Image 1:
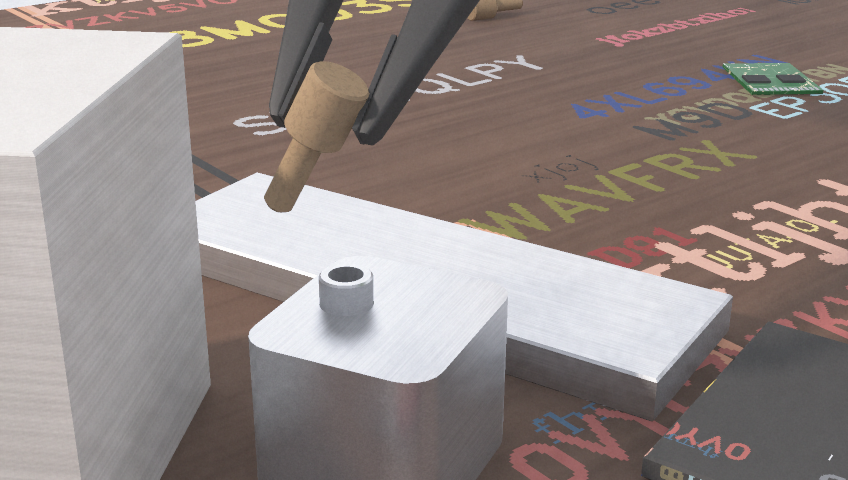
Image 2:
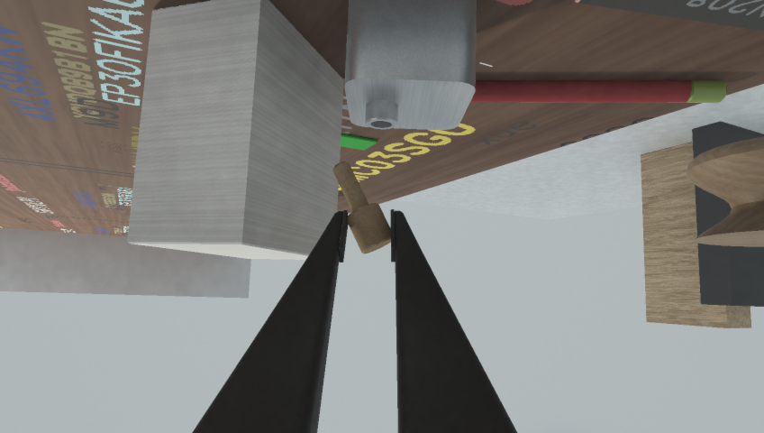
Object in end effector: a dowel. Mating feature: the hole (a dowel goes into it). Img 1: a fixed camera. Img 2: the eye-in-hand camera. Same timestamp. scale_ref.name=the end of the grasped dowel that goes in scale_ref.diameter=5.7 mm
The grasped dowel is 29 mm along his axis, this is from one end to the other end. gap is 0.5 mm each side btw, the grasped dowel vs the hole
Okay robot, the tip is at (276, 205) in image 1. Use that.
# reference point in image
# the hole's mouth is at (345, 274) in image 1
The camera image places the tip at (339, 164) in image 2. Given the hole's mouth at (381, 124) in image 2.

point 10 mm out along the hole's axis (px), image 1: (344, 225)
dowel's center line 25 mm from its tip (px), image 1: (331, 97)
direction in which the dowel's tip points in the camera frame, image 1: [-0.45, 0.74, 0.50]
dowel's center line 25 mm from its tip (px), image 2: (373, 234)
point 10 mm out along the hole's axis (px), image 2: (380, 155)
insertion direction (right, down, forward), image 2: [0.04, -0.99, 0.14]
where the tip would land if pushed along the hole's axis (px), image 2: (341, 125)
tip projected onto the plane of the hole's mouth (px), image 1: (279, 267)

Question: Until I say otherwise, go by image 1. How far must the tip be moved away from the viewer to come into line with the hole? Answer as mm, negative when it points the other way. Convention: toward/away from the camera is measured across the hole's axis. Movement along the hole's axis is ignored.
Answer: -4

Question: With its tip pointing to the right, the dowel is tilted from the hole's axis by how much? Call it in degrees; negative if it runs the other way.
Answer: -25

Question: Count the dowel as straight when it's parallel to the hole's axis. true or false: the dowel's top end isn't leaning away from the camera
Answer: true

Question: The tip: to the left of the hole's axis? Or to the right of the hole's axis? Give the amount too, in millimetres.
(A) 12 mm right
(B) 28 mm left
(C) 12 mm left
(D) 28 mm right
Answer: C

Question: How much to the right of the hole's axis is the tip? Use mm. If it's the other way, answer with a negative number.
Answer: -12

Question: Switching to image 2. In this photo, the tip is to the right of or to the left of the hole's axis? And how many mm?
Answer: left, 13 mm

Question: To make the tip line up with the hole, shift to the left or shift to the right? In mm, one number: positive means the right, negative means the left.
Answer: 13
